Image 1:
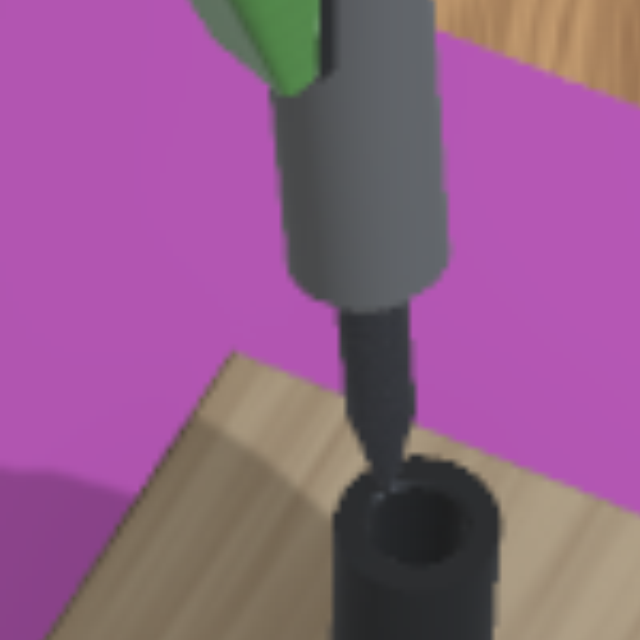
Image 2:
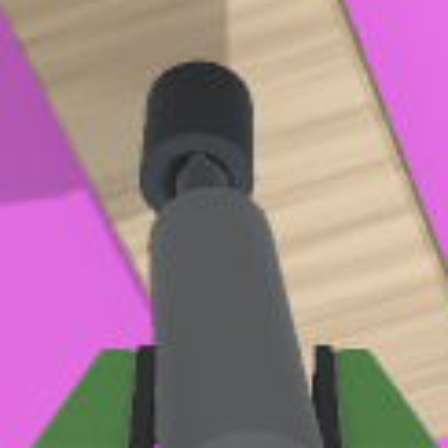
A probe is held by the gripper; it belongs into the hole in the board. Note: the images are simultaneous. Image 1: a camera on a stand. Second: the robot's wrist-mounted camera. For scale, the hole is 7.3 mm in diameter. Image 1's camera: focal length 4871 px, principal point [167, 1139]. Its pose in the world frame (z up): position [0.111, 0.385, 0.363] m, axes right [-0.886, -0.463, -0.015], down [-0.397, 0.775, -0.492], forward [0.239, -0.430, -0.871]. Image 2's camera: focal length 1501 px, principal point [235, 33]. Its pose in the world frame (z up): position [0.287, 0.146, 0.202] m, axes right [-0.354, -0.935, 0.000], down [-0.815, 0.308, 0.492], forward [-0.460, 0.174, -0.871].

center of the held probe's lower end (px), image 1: [387, 491]
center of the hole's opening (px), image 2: [196, 181]
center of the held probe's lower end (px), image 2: [198, 155]

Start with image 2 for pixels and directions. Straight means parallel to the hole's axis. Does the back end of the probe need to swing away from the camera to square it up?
Yes

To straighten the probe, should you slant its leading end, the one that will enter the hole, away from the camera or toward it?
toward

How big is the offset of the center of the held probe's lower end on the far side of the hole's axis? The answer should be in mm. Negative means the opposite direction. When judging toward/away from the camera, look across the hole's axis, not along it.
-3.5

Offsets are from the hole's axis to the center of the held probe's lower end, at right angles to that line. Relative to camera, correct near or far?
Far
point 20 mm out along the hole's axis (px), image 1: [426, 354]

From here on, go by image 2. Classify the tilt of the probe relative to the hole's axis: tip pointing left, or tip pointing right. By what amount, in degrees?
4° left

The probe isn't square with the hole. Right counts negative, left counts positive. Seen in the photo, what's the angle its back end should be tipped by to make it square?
4°
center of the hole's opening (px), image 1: [417, 523]
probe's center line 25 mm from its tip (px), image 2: [212, 257]
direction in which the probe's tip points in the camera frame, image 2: [-0.08, -0.30, 0.95]
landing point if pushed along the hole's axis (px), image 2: [198, 154]
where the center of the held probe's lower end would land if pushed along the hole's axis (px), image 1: [387, 493]
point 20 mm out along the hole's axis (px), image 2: [192, 299]
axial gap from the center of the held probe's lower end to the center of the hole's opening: 0.2 mm
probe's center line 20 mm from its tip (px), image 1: [370, 281]
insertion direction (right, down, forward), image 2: [0.00, -0.49, 0.87]
